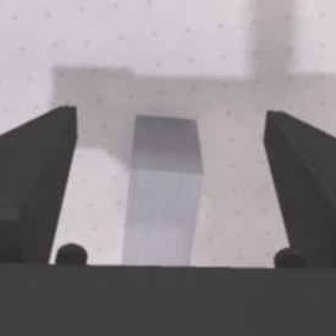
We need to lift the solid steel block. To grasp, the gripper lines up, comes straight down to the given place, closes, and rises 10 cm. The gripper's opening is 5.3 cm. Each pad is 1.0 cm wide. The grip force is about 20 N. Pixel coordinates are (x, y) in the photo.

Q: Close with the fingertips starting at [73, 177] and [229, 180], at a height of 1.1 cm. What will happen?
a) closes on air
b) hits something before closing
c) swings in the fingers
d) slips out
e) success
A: e
